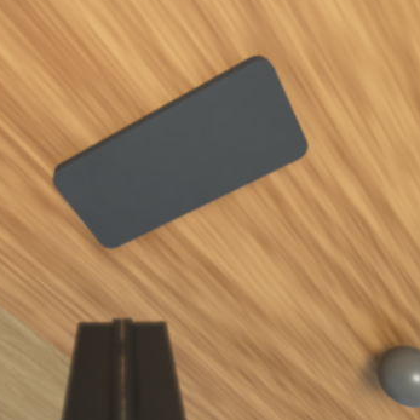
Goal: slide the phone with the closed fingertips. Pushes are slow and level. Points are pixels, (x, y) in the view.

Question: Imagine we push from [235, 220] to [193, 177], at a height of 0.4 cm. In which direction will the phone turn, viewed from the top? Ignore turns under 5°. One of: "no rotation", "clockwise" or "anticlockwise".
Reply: no rotation
